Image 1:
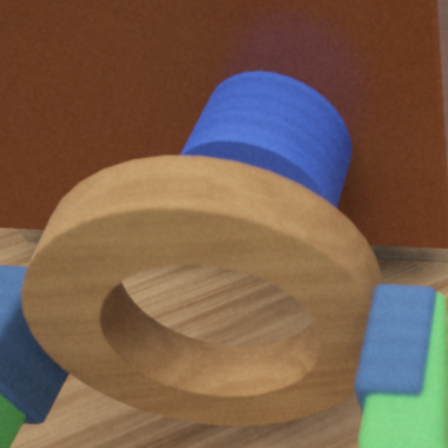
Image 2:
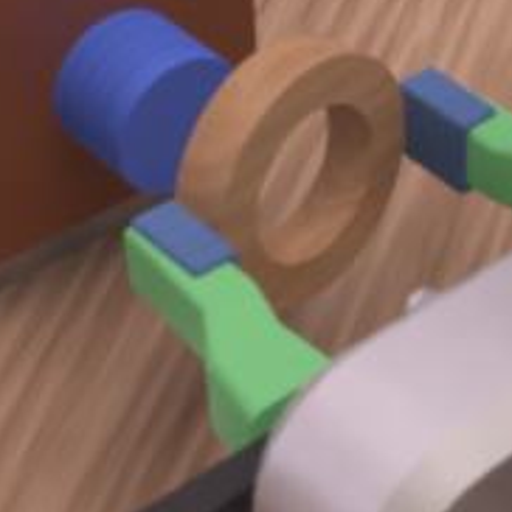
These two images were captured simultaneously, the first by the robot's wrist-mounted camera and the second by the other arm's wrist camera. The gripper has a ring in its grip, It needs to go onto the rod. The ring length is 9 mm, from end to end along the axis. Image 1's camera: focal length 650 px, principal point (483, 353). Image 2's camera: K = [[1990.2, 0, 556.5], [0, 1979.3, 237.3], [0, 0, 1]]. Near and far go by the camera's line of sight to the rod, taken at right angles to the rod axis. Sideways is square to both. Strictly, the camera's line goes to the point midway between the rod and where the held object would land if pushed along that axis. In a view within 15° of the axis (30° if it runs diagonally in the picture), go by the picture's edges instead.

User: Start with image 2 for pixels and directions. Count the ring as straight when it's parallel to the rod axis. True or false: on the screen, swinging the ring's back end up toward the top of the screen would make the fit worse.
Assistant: True
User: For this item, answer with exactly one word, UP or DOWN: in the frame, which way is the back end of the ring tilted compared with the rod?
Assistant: UP
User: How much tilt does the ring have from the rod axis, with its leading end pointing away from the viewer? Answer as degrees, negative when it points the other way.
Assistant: -4
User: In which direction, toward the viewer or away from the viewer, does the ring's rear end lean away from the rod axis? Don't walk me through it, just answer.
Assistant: away
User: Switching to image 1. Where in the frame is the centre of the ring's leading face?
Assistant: (226, 285)
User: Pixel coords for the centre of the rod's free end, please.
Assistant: (253, 206)
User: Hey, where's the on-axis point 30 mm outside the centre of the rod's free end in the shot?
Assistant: (192, 363)
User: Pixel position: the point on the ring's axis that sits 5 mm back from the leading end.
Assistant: (220, 313)
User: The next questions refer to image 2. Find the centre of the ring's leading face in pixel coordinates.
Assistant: (270, 162)
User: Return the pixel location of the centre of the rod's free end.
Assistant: (184, 126)
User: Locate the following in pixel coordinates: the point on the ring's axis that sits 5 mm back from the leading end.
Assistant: (295, 174)
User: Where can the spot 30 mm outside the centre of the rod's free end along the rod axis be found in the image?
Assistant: (305, 218)
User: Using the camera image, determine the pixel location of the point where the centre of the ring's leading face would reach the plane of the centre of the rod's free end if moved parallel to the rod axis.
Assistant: (194, 105)
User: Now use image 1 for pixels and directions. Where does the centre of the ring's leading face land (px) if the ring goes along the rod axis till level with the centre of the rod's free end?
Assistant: (262, 191)
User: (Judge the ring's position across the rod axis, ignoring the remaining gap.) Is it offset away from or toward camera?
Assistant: Toward
